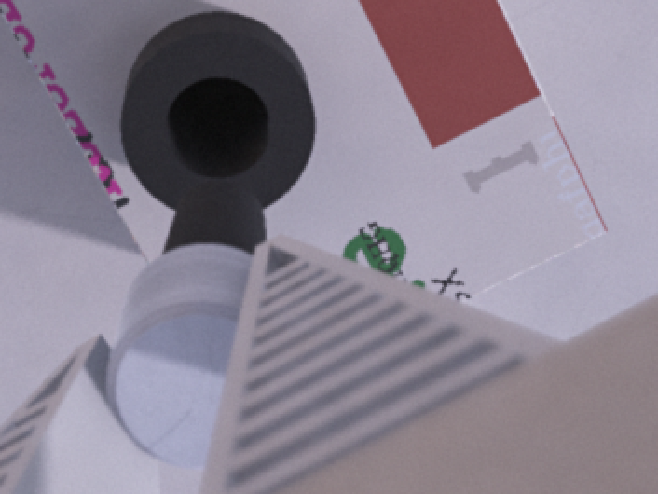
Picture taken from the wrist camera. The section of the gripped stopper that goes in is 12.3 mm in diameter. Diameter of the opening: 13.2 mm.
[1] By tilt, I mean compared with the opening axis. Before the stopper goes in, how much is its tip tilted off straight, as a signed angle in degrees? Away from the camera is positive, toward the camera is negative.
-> -2°

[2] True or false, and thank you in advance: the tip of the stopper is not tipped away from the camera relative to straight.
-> True

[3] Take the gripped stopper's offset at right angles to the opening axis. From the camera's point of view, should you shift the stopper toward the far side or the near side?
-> The near side

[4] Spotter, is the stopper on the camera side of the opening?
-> No

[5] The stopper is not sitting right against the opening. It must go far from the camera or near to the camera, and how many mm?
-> Near to the camera, by 6 mm.

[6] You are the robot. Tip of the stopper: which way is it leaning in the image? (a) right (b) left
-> a

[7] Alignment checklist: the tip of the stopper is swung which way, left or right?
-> right
